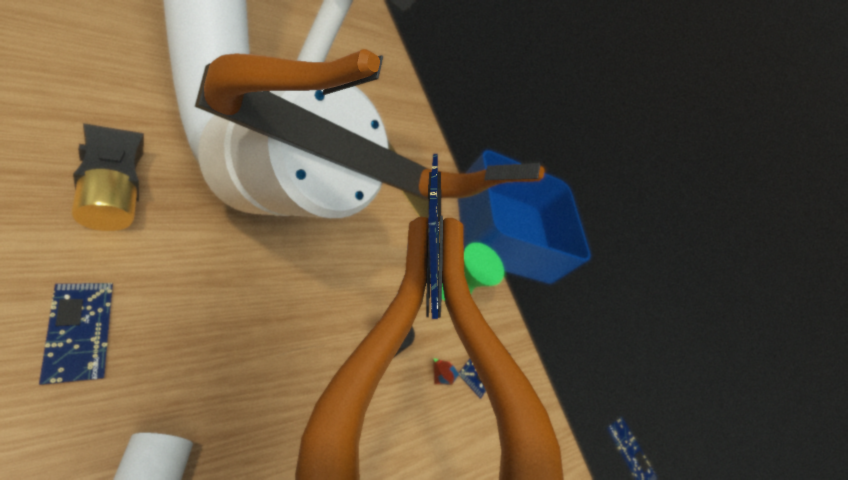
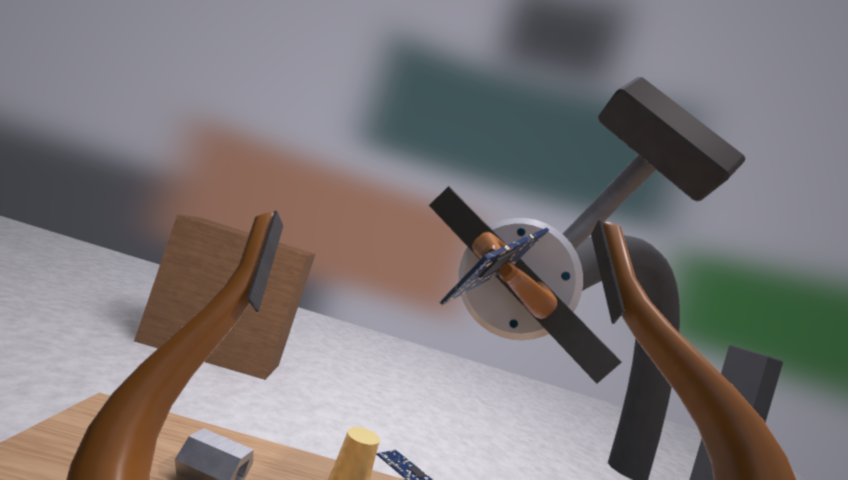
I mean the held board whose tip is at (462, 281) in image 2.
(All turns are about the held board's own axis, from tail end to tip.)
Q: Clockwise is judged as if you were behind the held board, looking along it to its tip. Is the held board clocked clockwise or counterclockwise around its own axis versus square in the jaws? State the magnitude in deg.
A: counterclockwise, 3 degrees
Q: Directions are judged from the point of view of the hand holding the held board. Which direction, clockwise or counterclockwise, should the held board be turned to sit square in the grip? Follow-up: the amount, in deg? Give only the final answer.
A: clockwise, 3 degrees
